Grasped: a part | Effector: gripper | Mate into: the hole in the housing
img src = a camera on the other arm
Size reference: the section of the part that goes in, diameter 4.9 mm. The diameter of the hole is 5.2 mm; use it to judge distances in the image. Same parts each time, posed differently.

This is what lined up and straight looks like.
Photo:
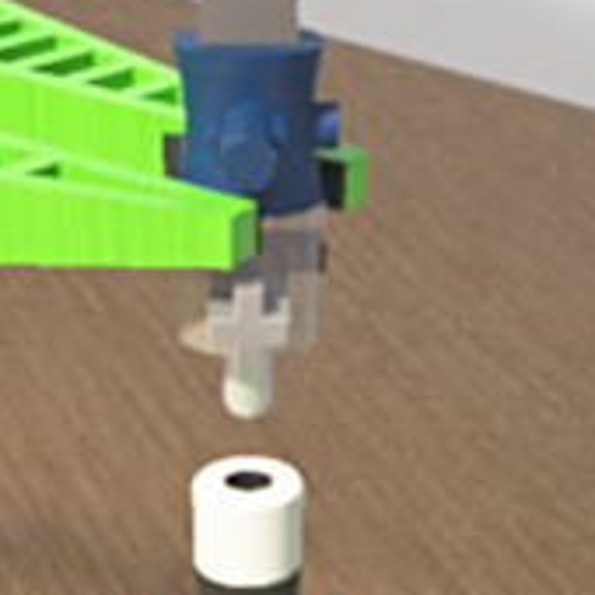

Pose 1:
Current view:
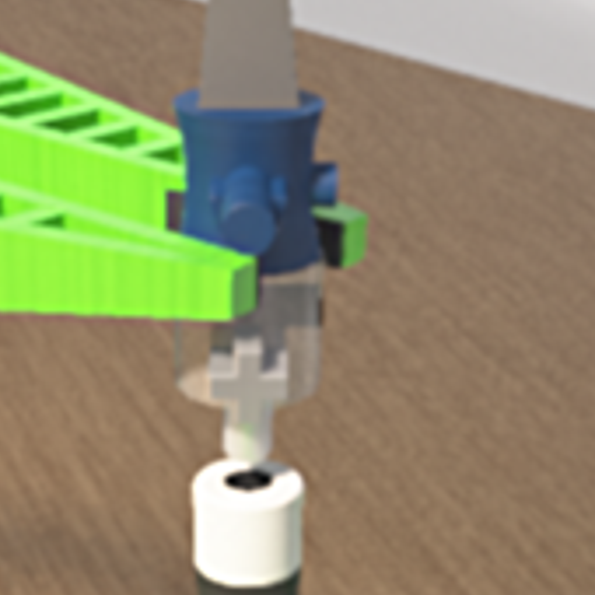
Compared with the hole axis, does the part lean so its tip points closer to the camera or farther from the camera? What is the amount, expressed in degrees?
Farther, 0.1°
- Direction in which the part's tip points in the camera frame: [0.00, 0.83, 0.56]

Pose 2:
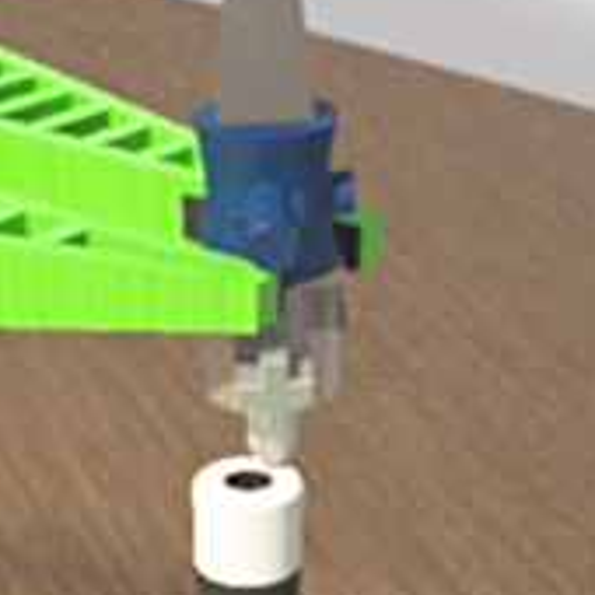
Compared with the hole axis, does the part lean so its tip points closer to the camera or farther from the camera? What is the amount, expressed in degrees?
Farther, 2.7°
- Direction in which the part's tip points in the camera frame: [0.03, 0.80, 0.60]

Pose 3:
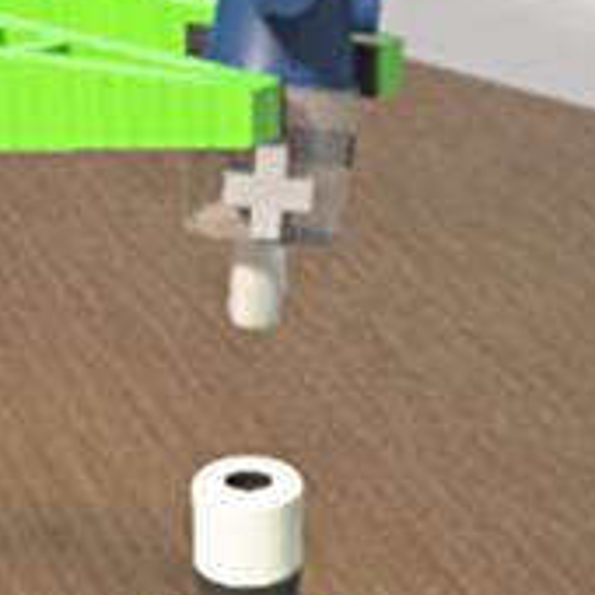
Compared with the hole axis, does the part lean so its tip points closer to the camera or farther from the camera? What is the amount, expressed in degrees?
Closer, 9.8°
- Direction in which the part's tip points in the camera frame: [-0.09, 0.91, 0.41]

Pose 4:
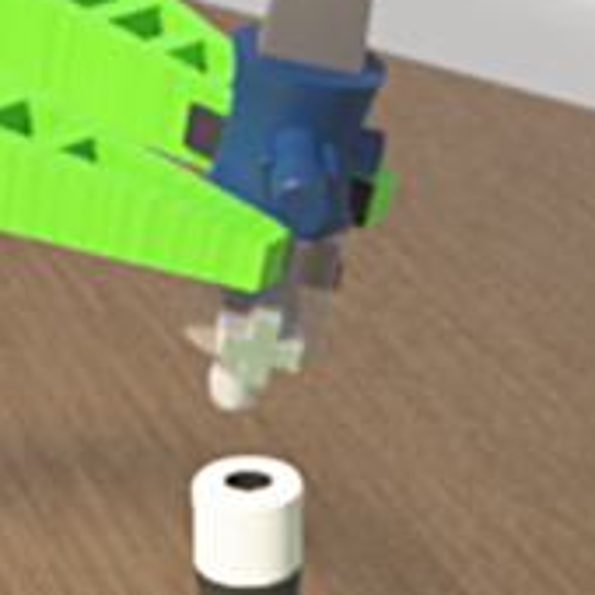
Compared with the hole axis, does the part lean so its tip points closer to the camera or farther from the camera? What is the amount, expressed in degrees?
Farther, 8.0°
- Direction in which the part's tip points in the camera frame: [-0.20, 0.73, 0.66]

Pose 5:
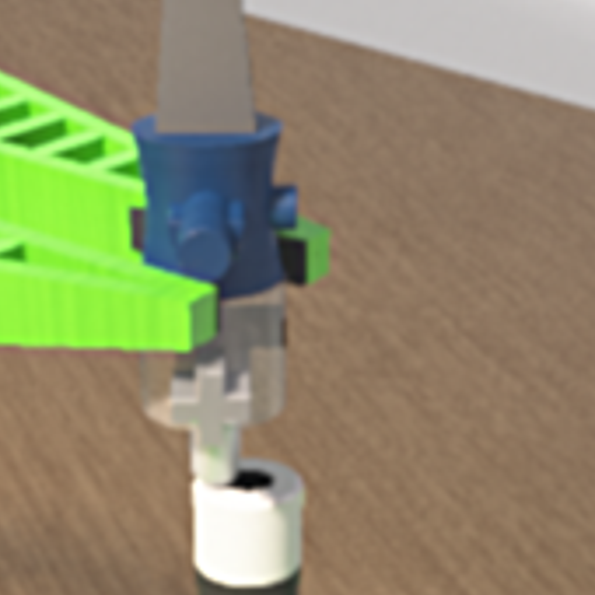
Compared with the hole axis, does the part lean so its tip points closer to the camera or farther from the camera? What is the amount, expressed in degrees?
Farther, 0.1°
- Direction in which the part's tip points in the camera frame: [0.01, 0.83, 0.56]

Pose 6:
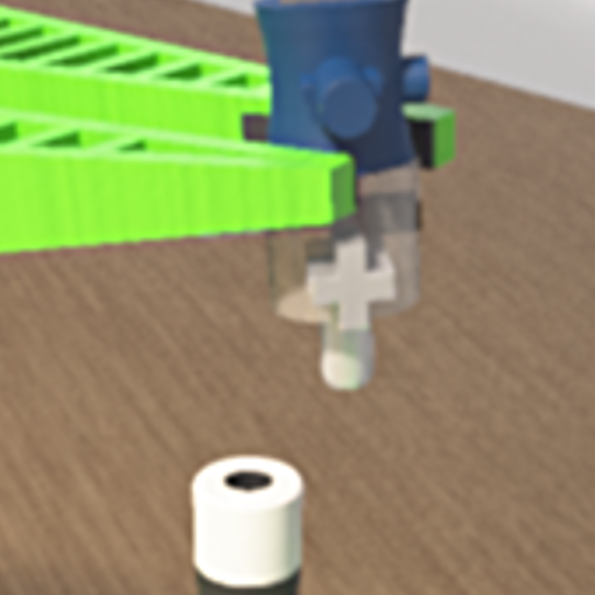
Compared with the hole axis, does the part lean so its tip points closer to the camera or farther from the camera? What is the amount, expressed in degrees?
Closer, 3.0°
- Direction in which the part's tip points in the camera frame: [0.08, 0.86, 0.51]

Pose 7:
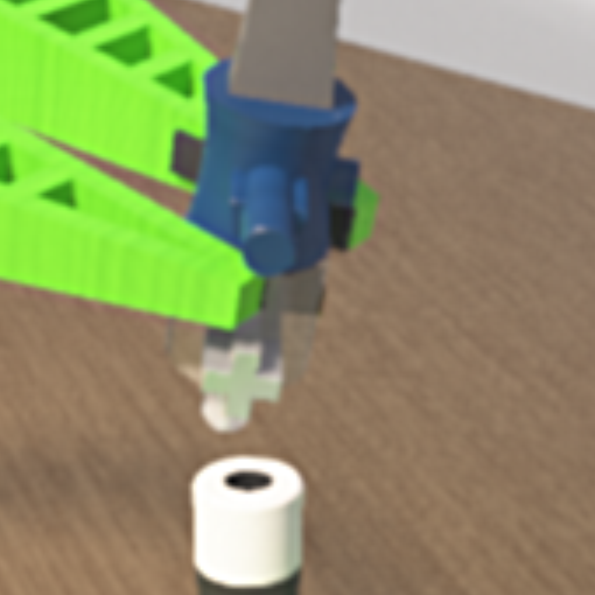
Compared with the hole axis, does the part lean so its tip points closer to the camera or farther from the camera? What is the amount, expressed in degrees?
Farther, 11.0°
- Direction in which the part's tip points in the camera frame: [-0.15, 0.70, 0.70]
